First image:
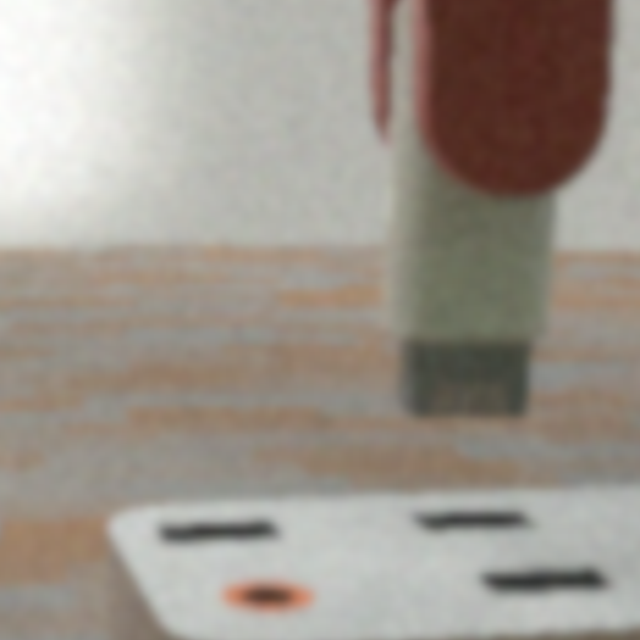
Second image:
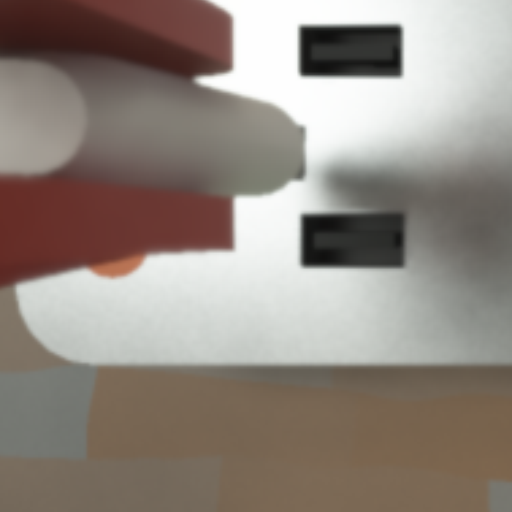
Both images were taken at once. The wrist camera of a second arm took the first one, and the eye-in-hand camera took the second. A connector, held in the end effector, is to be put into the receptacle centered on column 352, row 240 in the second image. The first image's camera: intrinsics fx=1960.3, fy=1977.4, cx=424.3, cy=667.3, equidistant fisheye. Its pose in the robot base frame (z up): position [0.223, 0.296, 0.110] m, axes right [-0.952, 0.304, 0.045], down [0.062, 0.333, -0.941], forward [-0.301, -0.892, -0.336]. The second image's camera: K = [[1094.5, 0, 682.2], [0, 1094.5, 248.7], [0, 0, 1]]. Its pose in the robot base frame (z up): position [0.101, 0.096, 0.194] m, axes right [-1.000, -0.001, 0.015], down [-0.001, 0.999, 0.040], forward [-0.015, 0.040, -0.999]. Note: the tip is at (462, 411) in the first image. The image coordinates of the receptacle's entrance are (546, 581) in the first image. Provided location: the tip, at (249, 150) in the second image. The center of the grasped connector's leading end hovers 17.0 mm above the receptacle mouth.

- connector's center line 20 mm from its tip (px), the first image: (470, 235)
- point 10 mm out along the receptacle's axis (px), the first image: (552, 494)
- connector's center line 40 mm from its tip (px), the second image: (63, 125)
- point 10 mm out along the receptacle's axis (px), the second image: (329, 243)
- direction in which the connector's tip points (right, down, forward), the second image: [-0.01, -0.04, 1.00]
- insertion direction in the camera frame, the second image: [-0.01, -0.04, 1.00]
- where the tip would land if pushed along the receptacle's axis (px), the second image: (297, 156)
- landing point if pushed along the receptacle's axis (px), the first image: (454, 555)
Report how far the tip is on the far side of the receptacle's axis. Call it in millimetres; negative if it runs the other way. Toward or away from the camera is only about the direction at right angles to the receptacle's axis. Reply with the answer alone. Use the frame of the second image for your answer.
7
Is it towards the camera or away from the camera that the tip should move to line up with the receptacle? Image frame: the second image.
towards
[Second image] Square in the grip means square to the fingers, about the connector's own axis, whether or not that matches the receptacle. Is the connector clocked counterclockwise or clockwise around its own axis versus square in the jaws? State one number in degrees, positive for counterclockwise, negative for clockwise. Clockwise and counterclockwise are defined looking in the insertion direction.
-3
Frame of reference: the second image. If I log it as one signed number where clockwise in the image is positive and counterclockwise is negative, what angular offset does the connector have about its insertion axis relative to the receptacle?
3°
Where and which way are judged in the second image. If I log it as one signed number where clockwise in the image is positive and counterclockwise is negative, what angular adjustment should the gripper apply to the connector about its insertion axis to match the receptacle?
-3°
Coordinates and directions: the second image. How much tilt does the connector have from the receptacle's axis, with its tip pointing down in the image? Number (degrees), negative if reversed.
0
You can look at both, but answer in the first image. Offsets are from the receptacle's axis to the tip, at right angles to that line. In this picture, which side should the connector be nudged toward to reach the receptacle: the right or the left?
It should be nudged toward the right.
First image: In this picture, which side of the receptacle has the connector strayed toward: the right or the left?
It has strayed toward the left.
